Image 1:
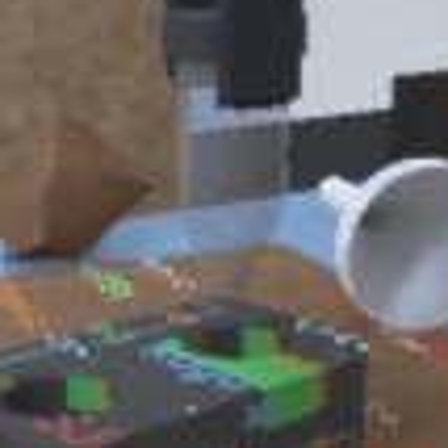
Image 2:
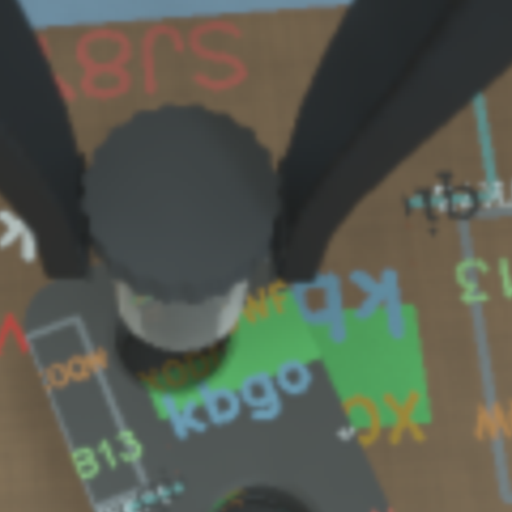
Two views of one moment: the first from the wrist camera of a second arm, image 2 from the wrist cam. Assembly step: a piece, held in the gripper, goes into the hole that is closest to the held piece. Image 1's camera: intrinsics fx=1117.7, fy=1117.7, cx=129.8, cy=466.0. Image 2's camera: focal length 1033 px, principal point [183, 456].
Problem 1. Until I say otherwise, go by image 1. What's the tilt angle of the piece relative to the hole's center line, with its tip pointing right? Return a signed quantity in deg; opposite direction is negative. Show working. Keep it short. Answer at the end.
Tip at [227, 298]
30 mm back along its center line: [230, 160]
If it were straight, that would be at [228, 160]
The difference has a component of 2.1 px right
At about 4.77 px/mm, that's 2.1 / 4.77 = 0.4 mm
Its top leans asin(0.4 / 30) = 1° that way, so its tip points left
So: -1
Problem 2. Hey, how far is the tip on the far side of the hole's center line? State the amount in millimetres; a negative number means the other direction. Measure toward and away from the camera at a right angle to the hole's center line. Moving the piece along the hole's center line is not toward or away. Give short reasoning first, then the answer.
Image 1: tip at [227, 298], hole at [235, 338]
Image 2: tip at [180, 329], hole at [172, 333]
Let g be the gap along the axis, d the offset away from image 1's camera, and s the offset to the right in image 1
s ≈ -1.9 mm
In image 1 it looks 8.8 mm out along the axis: 0.94 g + 0.33 d = 8.8
In image 2 it looks 1.6 mm across the axis (right is positive): -0.94 d + 0.34 s = 1.6
Solving: g = 10.2 mm, d = -2.4 mm
So: -2.4
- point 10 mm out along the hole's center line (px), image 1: [236, 295]
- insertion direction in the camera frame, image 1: [0.03, 0.90, 0.44]
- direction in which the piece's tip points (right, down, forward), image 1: [0.02, 0.90, 0.43]
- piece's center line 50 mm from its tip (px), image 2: [181, 218]
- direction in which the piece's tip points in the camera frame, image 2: [-0.01, 0.22, 0.97]
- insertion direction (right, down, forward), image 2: [-0.01, 0.21, 0.98]
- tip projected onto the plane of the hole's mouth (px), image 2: [179, 345]
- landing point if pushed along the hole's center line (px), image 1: [227, 341]
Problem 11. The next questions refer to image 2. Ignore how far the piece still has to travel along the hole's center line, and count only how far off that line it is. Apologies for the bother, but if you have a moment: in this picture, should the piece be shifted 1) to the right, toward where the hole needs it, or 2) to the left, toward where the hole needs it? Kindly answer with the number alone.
2
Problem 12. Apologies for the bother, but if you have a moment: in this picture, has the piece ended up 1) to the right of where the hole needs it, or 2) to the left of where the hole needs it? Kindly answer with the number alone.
1
